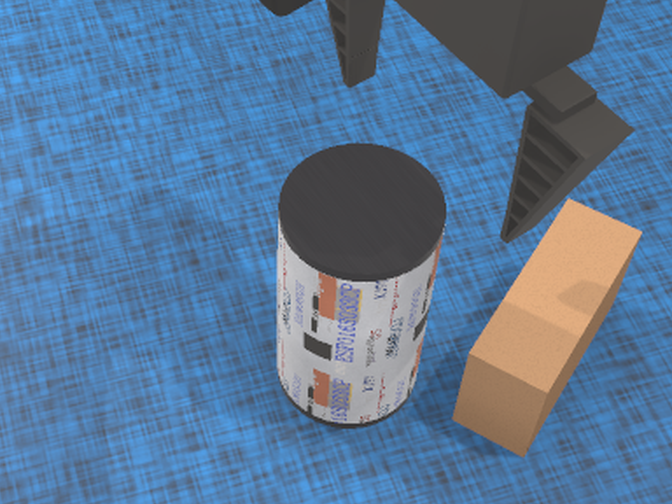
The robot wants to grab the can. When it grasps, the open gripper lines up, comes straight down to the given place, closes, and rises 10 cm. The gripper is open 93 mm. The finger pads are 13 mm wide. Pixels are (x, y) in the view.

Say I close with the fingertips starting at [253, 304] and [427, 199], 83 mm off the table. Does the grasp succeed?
Yes.
